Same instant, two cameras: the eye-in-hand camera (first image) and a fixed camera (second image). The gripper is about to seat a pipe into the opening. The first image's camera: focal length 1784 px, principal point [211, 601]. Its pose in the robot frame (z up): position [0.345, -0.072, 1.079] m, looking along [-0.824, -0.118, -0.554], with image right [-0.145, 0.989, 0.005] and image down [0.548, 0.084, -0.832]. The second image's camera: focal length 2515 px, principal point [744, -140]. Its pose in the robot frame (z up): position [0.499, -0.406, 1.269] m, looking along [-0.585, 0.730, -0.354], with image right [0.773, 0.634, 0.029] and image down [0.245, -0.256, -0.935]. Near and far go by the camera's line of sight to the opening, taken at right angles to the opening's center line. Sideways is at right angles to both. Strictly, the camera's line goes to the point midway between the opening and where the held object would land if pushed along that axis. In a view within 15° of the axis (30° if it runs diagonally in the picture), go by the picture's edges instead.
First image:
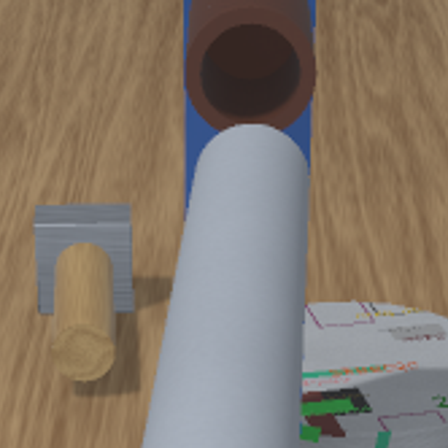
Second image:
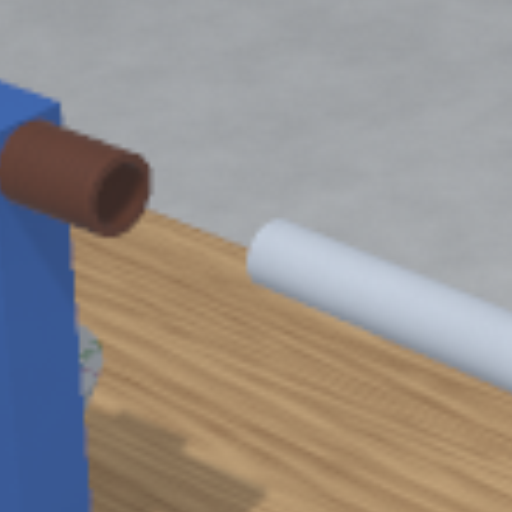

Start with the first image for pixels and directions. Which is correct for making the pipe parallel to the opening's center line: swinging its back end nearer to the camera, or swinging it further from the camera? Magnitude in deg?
0 degrees
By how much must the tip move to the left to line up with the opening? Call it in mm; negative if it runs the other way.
0.0
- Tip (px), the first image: [252, 180]
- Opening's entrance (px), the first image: [250, 74]
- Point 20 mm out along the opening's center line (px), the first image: [251, 118]
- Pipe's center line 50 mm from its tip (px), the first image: [232, 349]
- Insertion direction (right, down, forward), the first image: [0.01, -0.55, 0.83]
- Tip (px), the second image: [271, 251]
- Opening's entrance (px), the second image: [120, 195]
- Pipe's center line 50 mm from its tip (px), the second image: [449, 326]
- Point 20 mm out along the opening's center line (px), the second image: [187, 220]
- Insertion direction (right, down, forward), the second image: [-0.85, -0.21, 0.48]
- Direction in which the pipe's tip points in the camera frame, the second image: [-0.82, -0.22, 0.52]
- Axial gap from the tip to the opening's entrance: 44.4 mm
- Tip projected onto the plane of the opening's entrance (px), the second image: [120, 195]
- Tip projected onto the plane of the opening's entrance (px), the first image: [250, 73]
